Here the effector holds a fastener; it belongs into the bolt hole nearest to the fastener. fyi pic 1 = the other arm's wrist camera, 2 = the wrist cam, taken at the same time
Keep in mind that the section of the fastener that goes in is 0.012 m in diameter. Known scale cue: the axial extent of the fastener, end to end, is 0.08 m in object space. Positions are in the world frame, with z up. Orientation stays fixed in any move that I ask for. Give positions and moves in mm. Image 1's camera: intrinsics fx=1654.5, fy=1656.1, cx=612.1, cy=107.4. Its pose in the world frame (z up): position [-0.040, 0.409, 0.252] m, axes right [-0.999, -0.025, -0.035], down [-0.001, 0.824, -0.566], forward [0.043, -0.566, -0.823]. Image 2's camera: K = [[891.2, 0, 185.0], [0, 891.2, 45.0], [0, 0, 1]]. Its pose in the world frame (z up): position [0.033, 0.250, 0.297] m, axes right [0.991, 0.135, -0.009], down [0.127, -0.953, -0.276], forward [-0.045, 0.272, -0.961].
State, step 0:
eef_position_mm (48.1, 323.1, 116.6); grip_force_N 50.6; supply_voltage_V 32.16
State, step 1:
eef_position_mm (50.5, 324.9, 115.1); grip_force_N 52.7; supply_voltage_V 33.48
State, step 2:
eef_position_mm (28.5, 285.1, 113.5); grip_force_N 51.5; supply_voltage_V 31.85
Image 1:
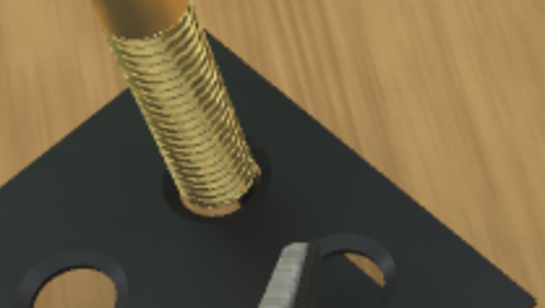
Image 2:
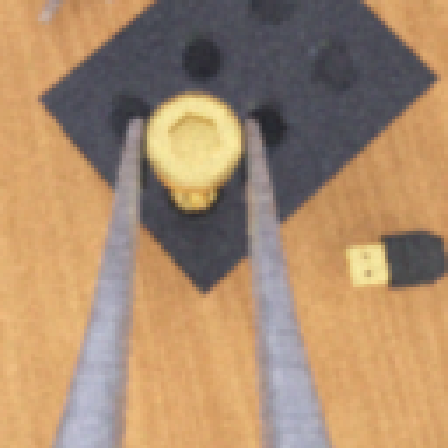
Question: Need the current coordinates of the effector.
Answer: (28.5, 285.1, 113.5)
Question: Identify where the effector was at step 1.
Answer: (50.5, 324.9, 115.1)
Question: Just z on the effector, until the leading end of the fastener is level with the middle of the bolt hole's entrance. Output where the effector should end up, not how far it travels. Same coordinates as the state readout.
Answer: (28.5, 285.1, 113.4)
